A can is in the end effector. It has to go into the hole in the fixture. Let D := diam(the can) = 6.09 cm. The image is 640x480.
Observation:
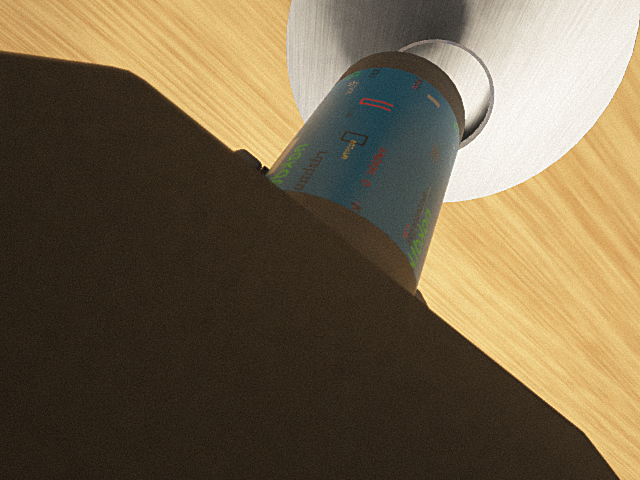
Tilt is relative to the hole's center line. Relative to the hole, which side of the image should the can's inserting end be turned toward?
Left
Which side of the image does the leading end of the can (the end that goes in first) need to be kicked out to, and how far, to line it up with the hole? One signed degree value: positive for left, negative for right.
2°
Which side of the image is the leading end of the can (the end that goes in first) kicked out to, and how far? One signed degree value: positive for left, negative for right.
-2°
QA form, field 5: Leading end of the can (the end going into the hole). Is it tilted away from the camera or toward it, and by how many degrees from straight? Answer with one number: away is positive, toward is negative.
-4°
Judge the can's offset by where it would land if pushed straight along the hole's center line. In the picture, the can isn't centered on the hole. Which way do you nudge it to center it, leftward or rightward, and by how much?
Rightward, 12.3 mm
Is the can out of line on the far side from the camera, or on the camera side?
On the camera side, 10.2 mm.
